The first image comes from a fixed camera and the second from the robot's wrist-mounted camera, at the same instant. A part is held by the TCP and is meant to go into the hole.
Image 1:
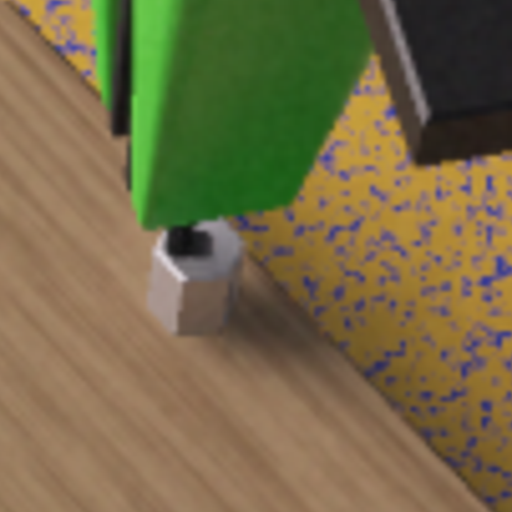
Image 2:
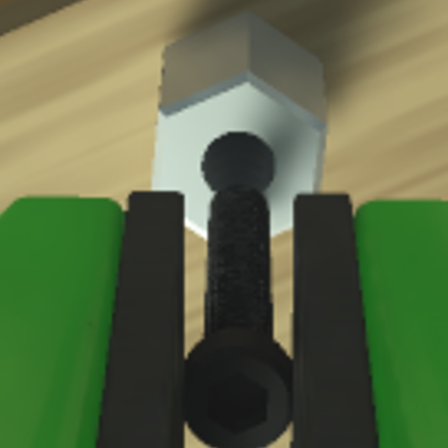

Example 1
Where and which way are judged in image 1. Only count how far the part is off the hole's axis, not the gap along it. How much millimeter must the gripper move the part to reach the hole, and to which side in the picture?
2.1 mm to the right
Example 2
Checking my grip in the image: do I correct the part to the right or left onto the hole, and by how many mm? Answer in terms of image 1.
Right, 2.1 mm
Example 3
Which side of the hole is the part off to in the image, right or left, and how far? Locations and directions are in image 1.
Left, 2.1 mm
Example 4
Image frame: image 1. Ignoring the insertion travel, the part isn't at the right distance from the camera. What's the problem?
It's too close to the camera.
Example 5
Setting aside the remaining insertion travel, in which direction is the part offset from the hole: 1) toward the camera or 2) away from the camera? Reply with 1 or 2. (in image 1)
1
